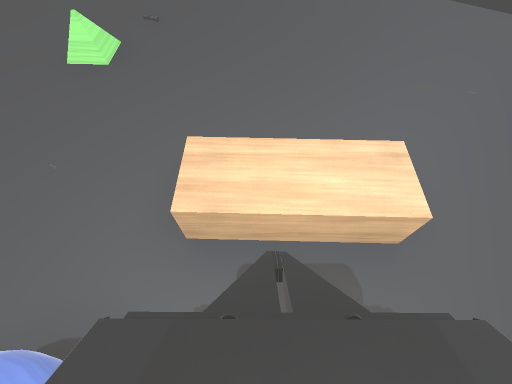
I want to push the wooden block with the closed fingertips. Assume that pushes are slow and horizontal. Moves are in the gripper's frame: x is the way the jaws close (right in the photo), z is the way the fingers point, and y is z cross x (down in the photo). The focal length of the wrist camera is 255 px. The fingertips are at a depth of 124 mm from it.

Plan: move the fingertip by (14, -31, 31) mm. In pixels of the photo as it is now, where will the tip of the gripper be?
(296, 183)

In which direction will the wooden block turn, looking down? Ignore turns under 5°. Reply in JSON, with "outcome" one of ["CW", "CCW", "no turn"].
{"outcome": "no turn"}

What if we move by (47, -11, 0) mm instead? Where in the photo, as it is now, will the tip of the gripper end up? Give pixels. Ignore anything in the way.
(375, 236)

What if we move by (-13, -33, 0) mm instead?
(249, 191)
